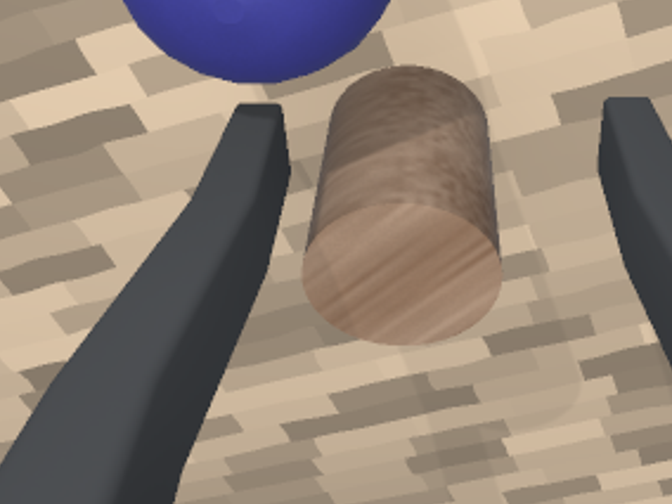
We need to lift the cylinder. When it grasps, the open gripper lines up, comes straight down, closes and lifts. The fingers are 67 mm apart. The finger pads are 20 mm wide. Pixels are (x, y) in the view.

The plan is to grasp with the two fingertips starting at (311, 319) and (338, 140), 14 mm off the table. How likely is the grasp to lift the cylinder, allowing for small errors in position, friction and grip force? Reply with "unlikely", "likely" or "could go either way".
unlikely
